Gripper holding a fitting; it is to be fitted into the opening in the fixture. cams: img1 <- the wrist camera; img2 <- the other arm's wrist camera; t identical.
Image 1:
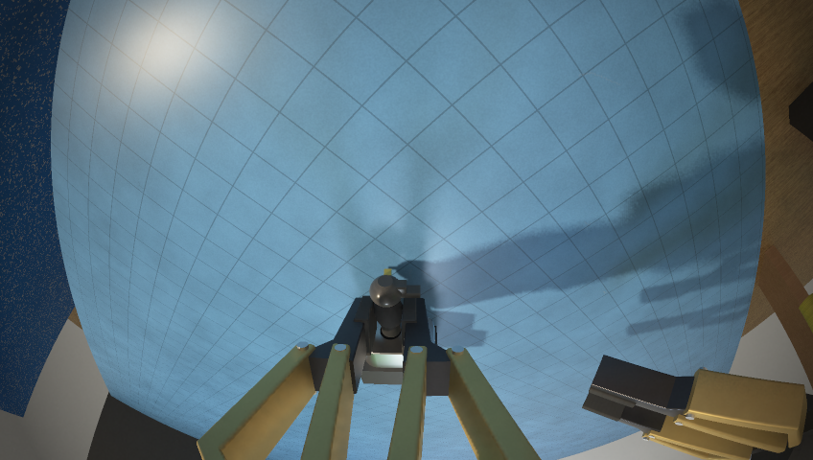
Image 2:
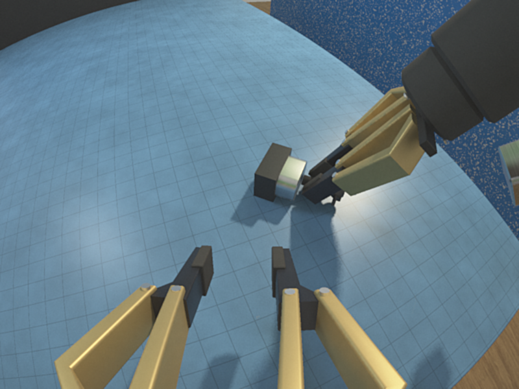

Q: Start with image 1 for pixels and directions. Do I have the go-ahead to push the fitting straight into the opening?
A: Yes. It's lined up and straight, so guide it straight in.
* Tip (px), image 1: x=391, y=329
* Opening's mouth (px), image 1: x=390, y=330
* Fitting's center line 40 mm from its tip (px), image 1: x=385, y=283
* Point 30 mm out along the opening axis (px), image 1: x=386, y=298
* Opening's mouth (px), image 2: x=301, y=179
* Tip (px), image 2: x=302, y=179
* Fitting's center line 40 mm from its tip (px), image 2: x=342, y=192
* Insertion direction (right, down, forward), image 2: [-0.93, -0.32, 0.19]
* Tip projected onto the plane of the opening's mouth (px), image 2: x=301, y=179
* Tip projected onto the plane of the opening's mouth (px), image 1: x=391, y=331
